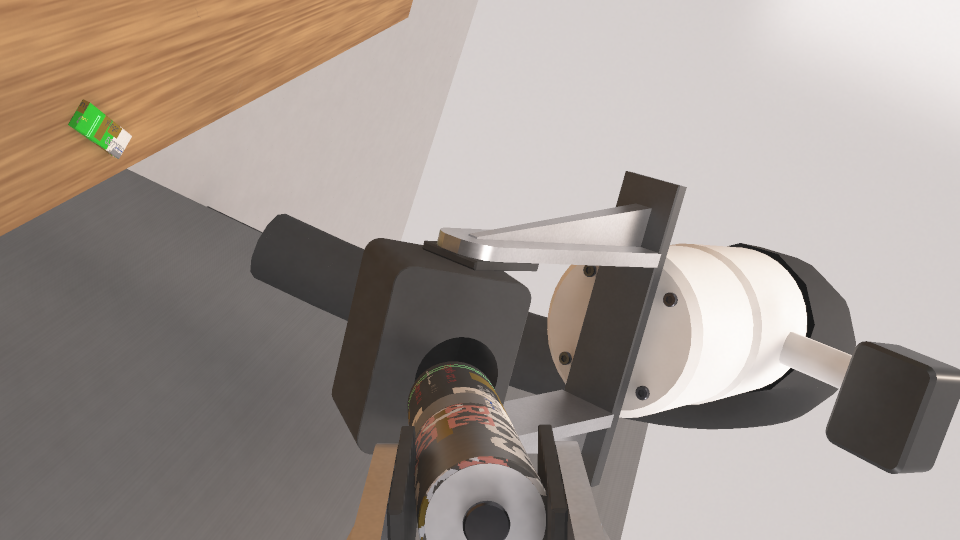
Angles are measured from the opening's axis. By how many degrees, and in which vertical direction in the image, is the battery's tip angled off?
10° down

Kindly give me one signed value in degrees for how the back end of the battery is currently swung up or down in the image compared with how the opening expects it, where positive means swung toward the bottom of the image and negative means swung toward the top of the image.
-10°

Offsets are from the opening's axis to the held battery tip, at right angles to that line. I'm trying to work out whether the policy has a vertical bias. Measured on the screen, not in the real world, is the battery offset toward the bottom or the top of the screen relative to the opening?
Bottom

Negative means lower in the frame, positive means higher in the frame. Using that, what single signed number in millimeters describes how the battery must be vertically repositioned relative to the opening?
+1.0 mm

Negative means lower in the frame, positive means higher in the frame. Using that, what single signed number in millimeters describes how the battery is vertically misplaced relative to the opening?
-1.0 mm

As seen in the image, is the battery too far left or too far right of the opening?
Too far left

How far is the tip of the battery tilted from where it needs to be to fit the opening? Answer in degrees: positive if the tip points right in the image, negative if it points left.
+15°

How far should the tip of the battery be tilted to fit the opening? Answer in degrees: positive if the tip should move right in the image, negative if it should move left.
-15°

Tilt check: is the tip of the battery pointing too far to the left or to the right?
right
